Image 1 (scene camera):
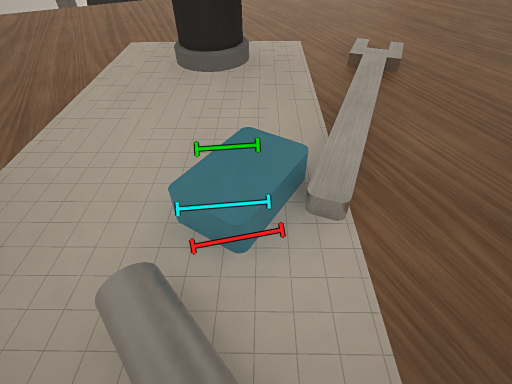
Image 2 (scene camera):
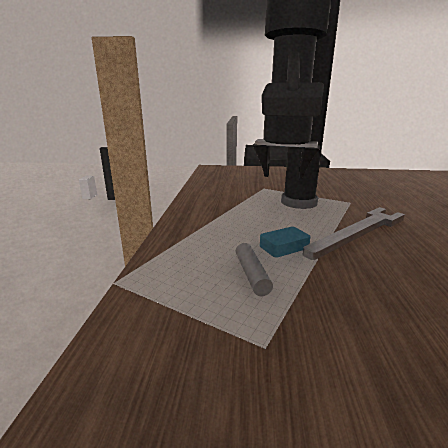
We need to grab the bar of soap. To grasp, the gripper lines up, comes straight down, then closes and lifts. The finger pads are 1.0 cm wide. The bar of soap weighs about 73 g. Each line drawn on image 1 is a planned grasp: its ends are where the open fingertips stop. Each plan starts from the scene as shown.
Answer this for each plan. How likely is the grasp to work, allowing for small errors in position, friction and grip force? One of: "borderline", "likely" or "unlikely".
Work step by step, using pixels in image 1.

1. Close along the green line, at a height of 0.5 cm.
Open fingertips: [196, 149] and [257, 144]
Way in: a finger hits the bar of soap at [260, 130].
Answer: unlikely

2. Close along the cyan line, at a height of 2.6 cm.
Open fingertips: [177, 209] and [268, 201]
Way in: clear.
Between the pads: nothing. They close 0.2 cm short of it.
Answer: unlikely
